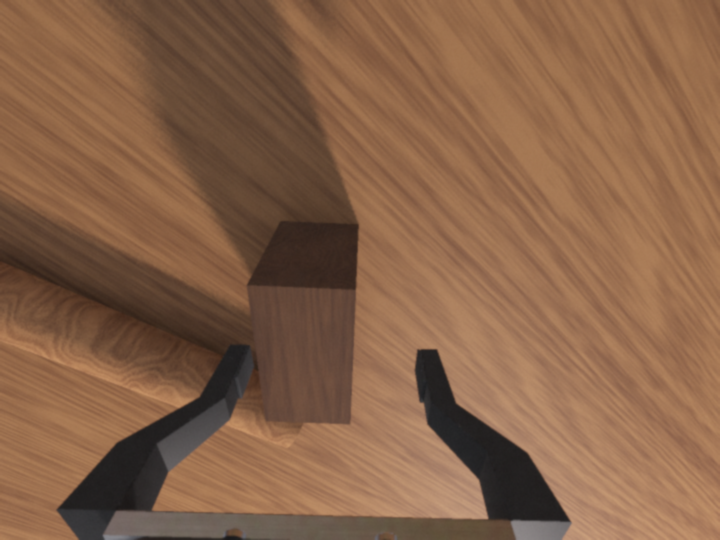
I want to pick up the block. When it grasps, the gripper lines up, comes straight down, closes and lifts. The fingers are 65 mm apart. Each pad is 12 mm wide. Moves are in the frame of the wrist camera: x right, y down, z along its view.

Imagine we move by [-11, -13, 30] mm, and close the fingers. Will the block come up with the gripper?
Yes

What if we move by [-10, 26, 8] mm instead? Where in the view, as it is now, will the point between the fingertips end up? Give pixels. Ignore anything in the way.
[312, 414]

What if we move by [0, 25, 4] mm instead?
[334, 418]

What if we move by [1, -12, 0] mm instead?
[336, 327]

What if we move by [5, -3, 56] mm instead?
[349, 327]

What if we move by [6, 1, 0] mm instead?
[348, 359]

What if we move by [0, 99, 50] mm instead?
[340, 519]

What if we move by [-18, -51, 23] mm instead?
[298, 234]
